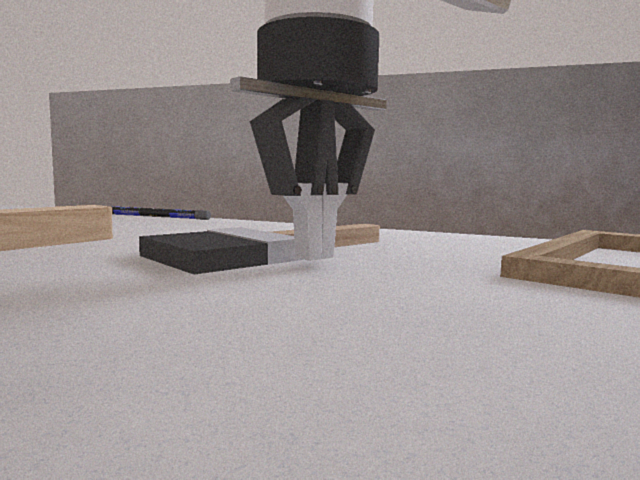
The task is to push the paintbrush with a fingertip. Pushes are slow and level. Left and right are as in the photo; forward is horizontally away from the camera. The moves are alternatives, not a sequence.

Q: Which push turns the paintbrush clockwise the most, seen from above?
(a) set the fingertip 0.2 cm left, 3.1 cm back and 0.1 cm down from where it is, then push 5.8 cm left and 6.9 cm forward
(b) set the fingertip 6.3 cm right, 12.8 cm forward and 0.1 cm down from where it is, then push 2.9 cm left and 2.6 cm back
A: (a)

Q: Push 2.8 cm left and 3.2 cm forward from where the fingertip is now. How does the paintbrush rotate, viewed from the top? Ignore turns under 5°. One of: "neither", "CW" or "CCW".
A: neither

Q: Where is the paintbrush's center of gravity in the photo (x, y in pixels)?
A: (259, 243)
